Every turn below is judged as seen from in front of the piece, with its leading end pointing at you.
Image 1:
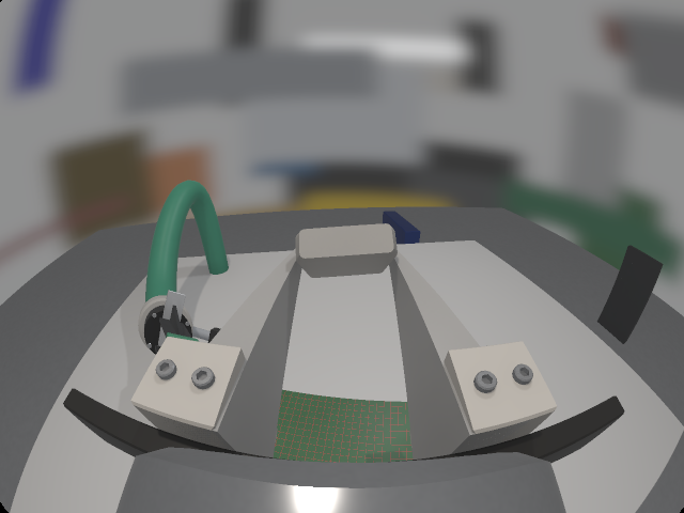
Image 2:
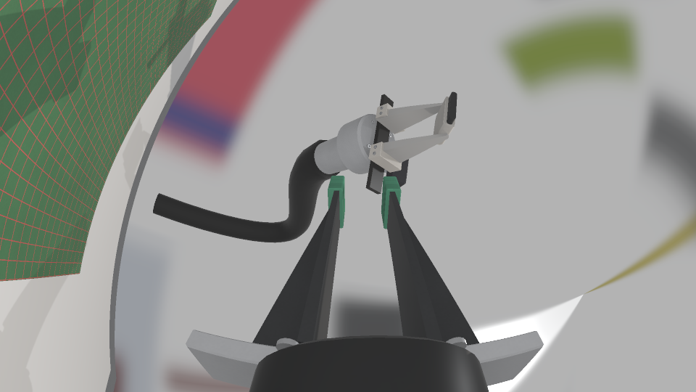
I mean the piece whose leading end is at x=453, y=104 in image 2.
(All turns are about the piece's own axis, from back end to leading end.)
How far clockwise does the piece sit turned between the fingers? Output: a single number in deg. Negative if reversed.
5
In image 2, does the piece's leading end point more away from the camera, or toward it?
toward
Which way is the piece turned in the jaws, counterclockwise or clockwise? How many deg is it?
clockwise, 5°
